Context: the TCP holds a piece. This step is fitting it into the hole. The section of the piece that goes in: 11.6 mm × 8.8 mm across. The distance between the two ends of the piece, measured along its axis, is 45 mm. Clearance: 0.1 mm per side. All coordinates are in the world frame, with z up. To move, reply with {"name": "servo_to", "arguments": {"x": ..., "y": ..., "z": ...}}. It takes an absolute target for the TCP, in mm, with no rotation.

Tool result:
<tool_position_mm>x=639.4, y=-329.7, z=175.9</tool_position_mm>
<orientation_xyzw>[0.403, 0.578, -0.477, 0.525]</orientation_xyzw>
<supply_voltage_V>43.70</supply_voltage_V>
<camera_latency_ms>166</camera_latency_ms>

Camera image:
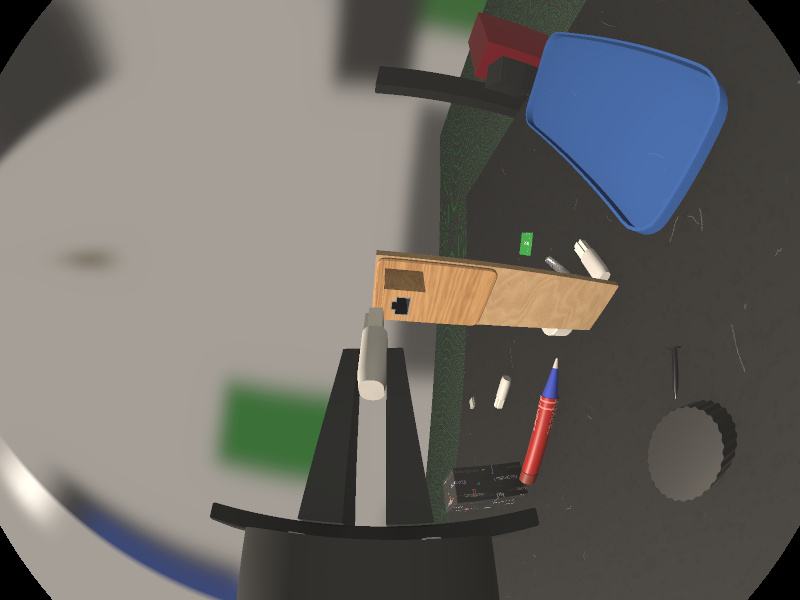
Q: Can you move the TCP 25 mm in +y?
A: {"name": "servo_to", "arguments": {"x": 639.4, "y": -304.7, "z": 175.9}}
